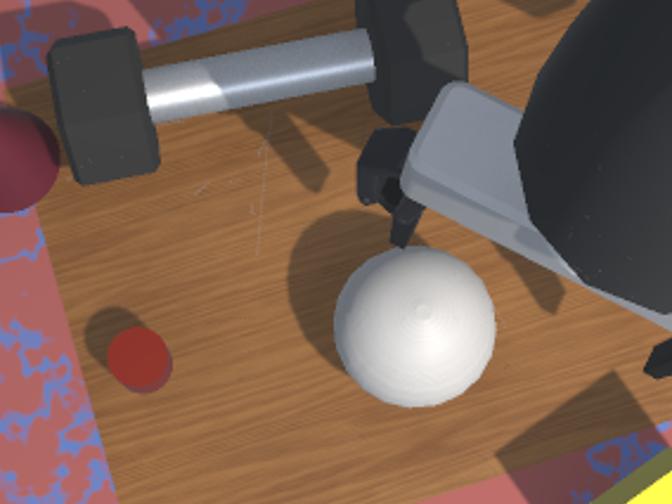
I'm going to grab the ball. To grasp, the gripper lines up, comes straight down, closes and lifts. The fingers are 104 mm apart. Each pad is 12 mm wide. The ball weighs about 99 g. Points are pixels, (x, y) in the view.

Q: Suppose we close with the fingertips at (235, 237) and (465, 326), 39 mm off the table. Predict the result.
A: A finger hits the ball on the way in.
